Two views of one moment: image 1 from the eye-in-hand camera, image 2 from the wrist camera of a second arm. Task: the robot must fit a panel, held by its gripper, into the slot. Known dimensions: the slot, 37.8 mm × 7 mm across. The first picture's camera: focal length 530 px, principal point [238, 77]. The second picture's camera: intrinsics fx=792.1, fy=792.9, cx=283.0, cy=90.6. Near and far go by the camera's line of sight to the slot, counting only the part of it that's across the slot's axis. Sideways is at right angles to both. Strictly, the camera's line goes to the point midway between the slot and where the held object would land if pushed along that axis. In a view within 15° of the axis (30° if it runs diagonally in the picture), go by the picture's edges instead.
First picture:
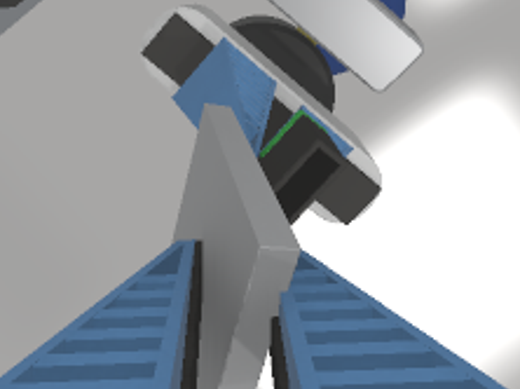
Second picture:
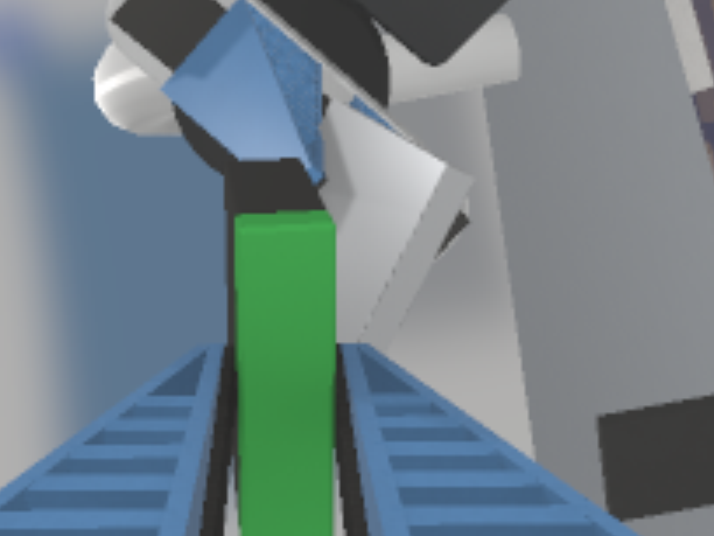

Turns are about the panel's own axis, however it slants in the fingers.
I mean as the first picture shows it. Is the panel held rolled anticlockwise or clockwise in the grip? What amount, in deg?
15° clockwise
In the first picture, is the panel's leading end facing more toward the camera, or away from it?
away
